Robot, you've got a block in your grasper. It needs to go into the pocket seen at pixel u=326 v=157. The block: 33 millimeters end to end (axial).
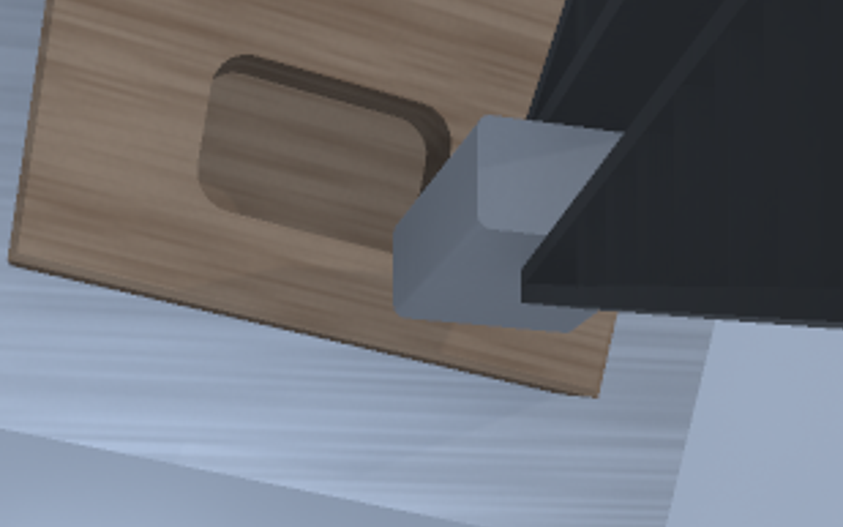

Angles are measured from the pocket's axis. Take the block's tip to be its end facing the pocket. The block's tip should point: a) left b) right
b
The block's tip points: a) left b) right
a
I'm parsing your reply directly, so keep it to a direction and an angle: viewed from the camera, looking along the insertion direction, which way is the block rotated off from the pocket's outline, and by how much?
counterclockwise 8°
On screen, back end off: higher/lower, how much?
Higher, 15°
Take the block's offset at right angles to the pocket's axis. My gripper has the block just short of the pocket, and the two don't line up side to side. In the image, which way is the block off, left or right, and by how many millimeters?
Right, 18.1 mm
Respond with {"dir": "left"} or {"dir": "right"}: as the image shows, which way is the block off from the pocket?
{"dir": "right"}
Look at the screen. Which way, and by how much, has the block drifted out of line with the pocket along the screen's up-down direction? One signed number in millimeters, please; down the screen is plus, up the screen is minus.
+14.3 mm
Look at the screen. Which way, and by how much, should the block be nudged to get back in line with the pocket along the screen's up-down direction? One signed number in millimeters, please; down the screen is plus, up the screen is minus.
-14.3 mm
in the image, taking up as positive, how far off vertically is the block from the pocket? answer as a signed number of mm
-14.3 mm
